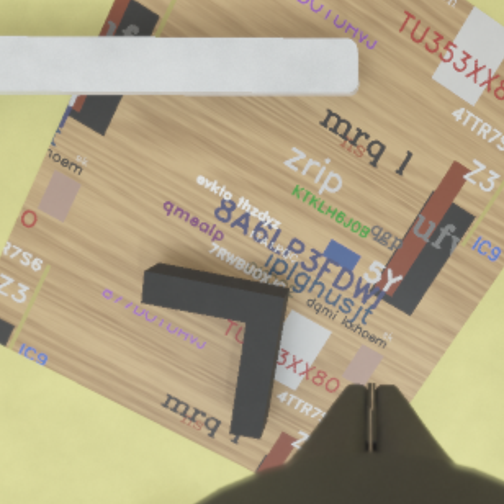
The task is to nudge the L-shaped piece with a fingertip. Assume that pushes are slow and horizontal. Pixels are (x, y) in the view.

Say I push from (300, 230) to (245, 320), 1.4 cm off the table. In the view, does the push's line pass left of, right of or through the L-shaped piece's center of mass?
Through it

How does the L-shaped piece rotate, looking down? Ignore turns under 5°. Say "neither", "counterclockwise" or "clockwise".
neither
